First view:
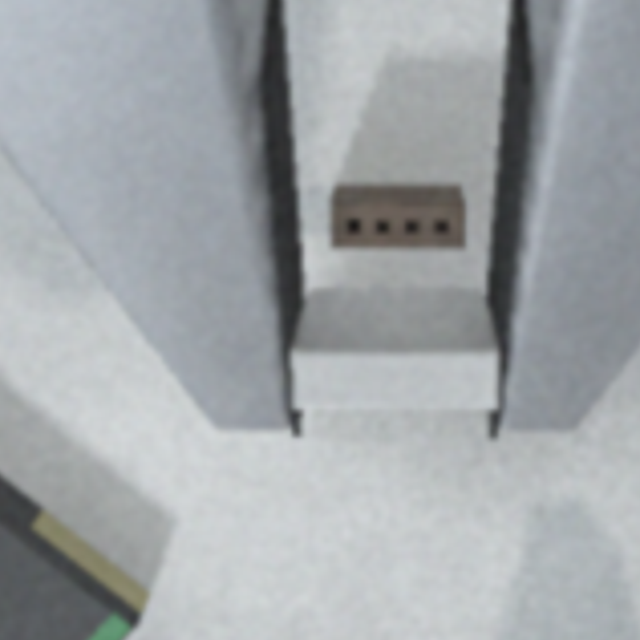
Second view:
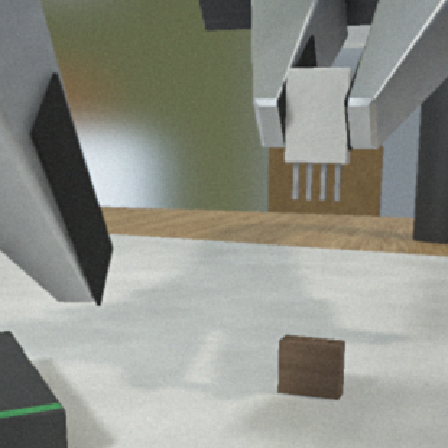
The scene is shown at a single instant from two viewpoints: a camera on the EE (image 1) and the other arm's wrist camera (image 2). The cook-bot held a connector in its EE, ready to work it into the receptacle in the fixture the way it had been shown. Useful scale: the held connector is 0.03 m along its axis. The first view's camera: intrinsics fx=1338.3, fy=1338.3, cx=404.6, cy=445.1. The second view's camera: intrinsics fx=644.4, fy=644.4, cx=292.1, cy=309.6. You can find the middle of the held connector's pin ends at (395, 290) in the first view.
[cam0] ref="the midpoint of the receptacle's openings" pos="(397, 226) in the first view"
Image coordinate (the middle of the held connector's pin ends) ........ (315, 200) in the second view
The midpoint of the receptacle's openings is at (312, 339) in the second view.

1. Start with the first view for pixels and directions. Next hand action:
It's lined up and straight, so guide it straight in.
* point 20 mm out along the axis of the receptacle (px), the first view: (397, 259)
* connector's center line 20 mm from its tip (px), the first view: (395, 344)
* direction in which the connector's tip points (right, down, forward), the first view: [-0.01, -0.33, 0.95]
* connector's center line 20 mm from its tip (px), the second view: (318, 115)
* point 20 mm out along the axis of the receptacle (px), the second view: (314, 262)
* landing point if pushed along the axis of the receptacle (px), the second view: (311, 339)
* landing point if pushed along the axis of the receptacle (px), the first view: (396, 226)
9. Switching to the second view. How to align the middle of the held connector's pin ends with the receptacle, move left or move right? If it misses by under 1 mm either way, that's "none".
none
